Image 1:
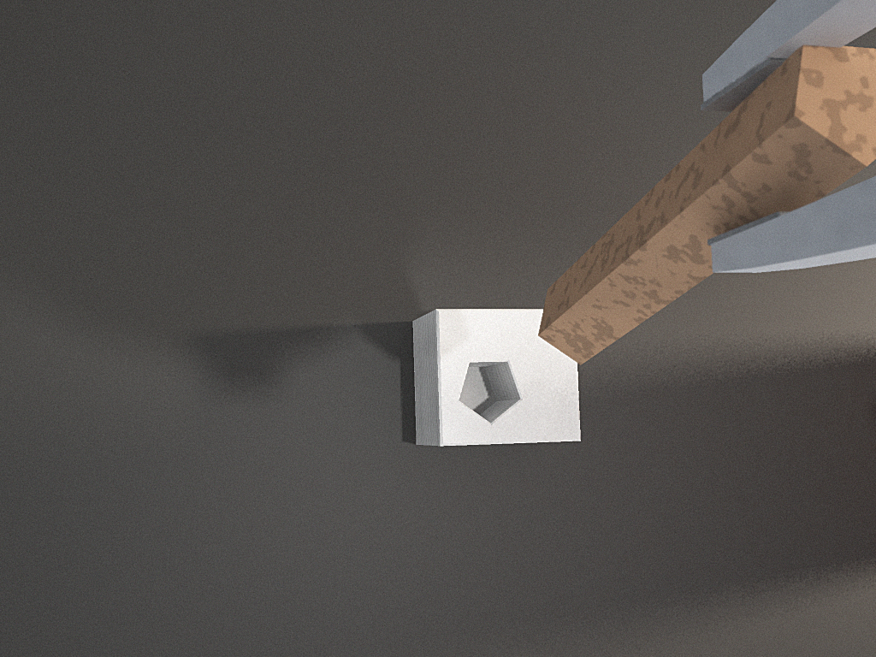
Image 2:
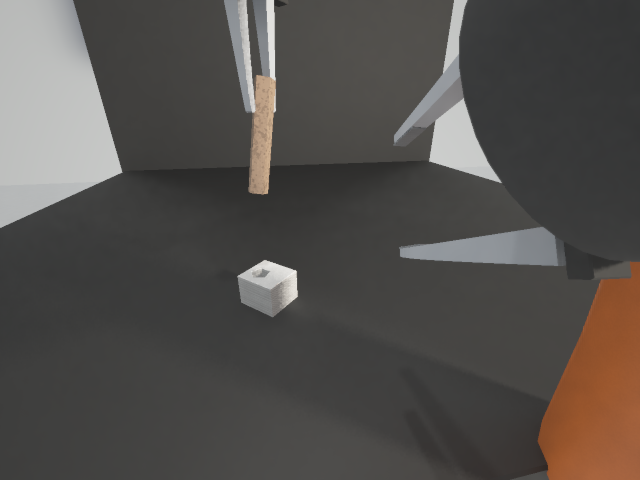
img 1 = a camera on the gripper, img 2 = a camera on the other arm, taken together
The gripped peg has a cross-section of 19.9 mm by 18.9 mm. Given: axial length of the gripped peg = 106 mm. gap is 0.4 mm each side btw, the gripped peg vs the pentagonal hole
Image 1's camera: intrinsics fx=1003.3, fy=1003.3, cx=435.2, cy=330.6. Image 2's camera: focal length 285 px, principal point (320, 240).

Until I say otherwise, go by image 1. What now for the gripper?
Tilt the gripped peg's back end 11° down in the image and 3° toward the camera, pivoting on its tip. Move the gripped peg 13.0 mm down in the image and 2.3 mm away from the camera. Then push it straight in.
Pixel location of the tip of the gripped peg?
(575, 322)
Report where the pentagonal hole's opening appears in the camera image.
(490, 389)
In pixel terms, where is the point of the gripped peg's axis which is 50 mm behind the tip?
(671, 245)
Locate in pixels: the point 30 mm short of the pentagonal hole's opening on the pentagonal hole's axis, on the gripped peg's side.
(519, 384)
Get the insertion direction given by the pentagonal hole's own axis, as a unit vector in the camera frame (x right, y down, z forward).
[-0.24, 0.10, 0.97]
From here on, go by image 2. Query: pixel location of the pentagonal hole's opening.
(260, 272)
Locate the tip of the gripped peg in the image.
(257, 192)
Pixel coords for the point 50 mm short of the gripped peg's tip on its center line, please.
(260, 141)
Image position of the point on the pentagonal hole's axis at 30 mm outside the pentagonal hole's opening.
(257, 248)
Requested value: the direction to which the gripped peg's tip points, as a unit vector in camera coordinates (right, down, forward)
[-0.12, 0.96, 0.26]
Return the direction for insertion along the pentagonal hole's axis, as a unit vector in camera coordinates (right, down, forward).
[0.00, 0.91, 0.42]
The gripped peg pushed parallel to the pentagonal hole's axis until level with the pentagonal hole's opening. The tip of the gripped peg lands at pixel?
(264, 267)
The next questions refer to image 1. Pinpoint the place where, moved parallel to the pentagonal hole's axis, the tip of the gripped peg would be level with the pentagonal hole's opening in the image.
(475, 351)
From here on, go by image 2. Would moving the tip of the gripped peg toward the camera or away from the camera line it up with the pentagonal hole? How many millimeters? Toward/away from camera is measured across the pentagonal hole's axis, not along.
Toward, 11.9 mm
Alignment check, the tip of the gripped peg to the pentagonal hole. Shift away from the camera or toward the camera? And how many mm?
Toward, 11.9 mm
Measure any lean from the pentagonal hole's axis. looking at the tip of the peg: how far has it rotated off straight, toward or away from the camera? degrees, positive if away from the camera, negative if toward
-7°
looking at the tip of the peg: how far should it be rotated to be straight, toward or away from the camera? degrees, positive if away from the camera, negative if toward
+7°
